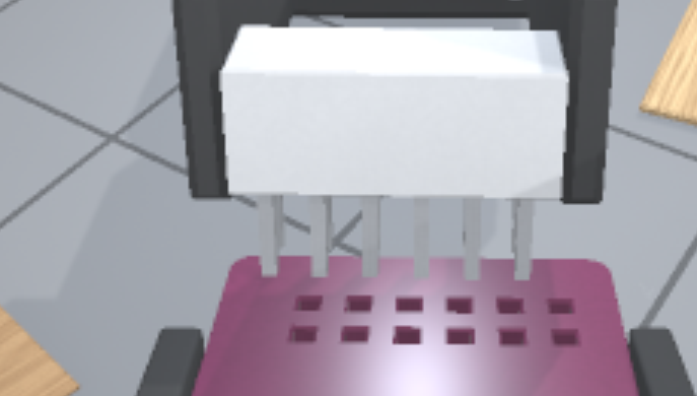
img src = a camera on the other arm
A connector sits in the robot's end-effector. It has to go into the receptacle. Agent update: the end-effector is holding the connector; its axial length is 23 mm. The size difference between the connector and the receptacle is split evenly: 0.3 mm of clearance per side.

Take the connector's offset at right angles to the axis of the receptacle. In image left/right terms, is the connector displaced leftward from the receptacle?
Yes

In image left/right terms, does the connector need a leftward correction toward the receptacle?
No

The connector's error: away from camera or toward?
Away from the camera.
